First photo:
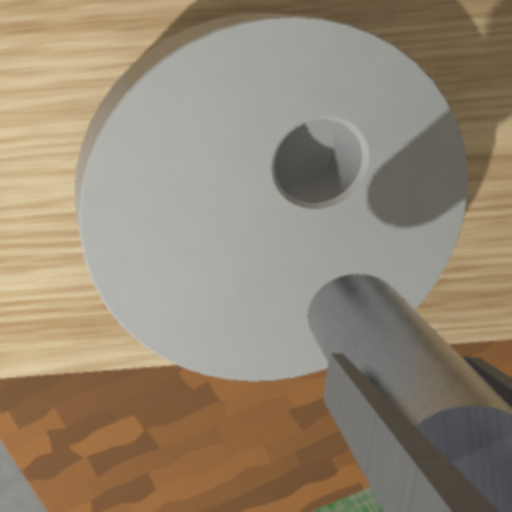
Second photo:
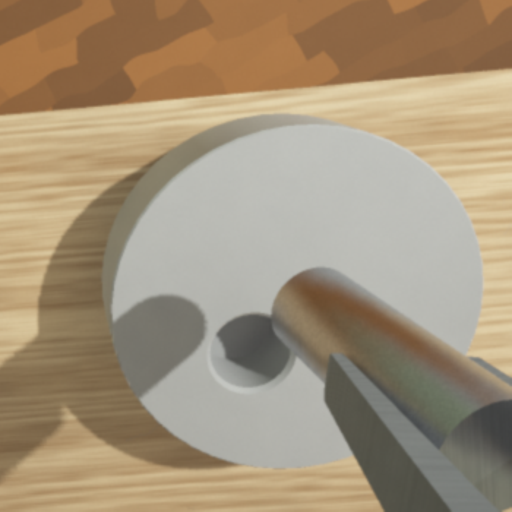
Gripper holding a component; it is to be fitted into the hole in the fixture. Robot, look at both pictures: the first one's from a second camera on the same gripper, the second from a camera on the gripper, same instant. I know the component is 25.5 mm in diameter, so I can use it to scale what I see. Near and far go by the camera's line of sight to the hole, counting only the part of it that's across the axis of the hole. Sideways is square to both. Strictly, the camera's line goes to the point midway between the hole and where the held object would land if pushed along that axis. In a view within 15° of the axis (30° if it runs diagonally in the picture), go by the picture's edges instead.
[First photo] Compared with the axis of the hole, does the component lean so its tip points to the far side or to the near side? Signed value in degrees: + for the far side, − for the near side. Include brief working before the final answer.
If it were straight, the component would be seen about 38° from end-on
It's seen about 32° from end-on
Its rear end leans 38 - 32 = 6° to the near side, so its tip points to the far side
Answer: +6

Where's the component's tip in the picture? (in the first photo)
[355, 316]

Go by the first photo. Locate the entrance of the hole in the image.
[320, 163]

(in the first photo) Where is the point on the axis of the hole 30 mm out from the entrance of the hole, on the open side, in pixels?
[367, 191]

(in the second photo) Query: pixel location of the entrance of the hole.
[251, 353]

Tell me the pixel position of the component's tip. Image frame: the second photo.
[314, 309]

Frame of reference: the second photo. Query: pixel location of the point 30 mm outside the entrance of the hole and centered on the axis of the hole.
[285, 404]

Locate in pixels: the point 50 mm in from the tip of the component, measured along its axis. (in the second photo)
[452, 423]

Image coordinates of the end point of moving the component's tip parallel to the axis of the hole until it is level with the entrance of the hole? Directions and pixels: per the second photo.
[266, 260]

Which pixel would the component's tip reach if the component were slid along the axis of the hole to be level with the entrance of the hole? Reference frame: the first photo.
[301, 261]

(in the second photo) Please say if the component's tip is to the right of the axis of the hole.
Yes

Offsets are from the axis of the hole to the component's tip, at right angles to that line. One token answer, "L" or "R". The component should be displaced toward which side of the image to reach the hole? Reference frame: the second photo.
L

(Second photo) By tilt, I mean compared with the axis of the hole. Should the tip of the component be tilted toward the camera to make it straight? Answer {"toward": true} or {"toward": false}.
{"toward": false}

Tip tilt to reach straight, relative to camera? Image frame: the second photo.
6° away from the camera.
